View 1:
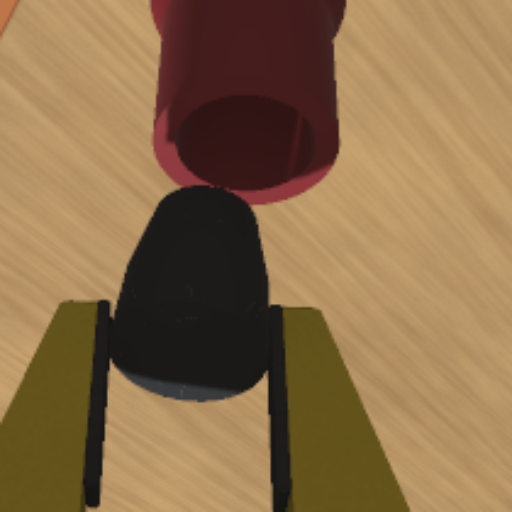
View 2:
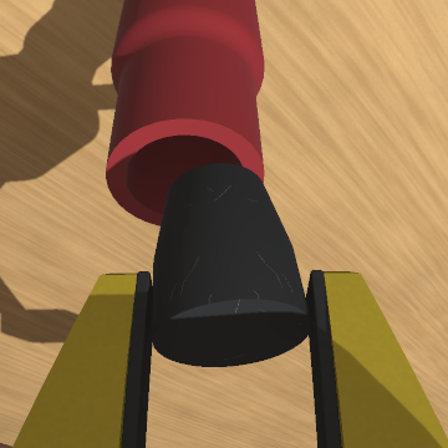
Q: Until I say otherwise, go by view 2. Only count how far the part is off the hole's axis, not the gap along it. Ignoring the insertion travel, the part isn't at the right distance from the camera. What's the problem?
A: It's too close to the camera.
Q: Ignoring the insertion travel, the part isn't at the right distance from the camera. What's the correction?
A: Move it farther from the camera.
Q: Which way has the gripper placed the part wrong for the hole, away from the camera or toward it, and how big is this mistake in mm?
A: Toward the camera, 6.1 mm.
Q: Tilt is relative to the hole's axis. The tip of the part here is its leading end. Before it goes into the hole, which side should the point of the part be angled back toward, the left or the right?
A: It should be angled back toward the right.
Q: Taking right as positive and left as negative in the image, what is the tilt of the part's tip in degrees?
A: -4°
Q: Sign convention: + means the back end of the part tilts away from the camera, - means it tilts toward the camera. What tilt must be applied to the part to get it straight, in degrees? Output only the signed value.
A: -4
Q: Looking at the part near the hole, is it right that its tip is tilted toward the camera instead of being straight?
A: Yes
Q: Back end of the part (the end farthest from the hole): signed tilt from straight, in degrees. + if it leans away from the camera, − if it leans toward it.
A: 4°
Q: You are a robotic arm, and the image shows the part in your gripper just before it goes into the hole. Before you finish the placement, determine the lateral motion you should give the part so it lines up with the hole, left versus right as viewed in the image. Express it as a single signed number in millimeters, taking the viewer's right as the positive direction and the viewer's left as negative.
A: -4.8 mm
